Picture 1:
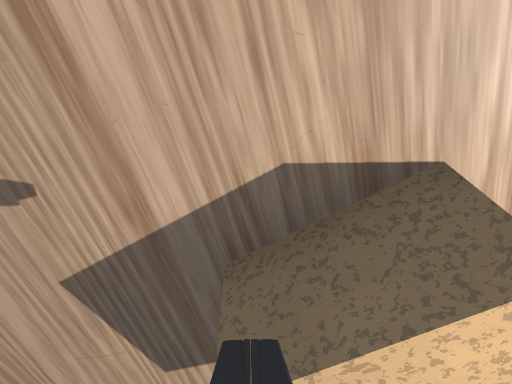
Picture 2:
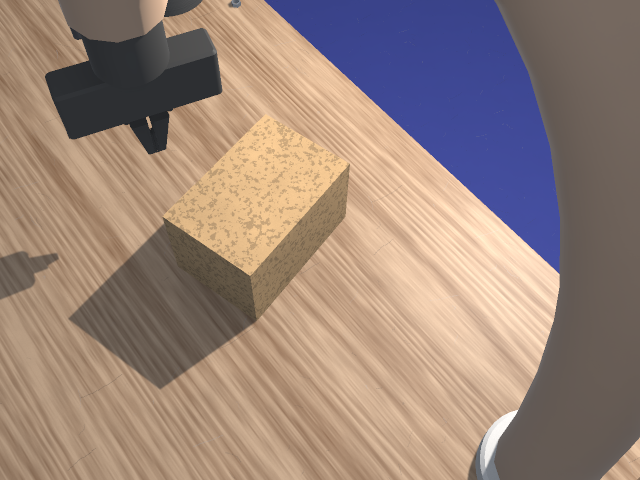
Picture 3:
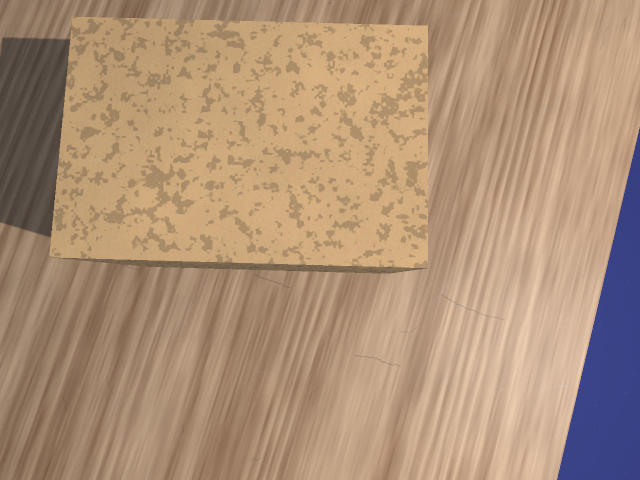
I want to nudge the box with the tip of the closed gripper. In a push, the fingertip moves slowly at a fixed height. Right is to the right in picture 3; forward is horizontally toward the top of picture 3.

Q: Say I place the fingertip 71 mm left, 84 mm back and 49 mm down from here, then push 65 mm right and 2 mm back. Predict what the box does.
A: It slides along with almost no turn.
